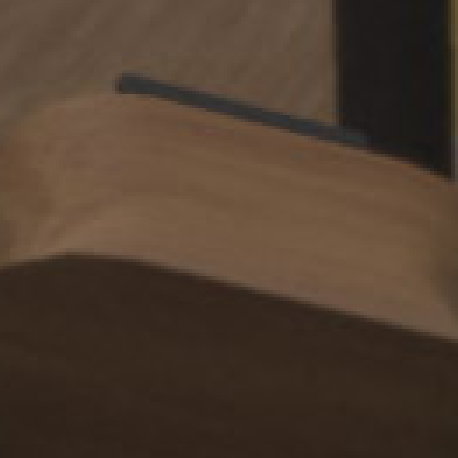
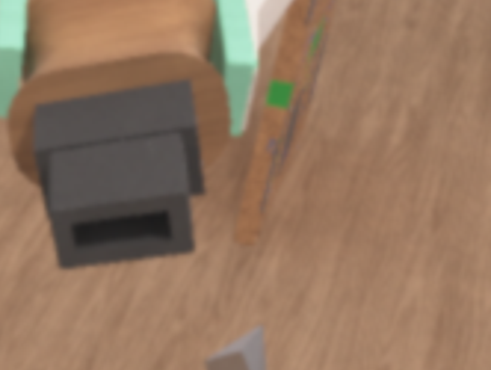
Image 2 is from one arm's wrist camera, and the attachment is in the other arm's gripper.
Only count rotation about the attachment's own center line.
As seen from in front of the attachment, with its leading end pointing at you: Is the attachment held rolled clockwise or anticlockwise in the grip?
anticlockwise
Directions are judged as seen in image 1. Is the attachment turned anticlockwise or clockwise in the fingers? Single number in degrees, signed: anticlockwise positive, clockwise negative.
-16
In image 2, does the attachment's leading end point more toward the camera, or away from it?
toward
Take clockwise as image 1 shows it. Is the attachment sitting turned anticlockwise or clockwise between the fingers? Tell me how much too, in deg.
clockwise, 16°
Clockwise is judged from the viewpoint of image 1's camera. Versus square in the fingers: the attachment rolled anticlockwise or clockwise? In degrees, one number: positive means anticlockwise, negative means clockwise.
-16
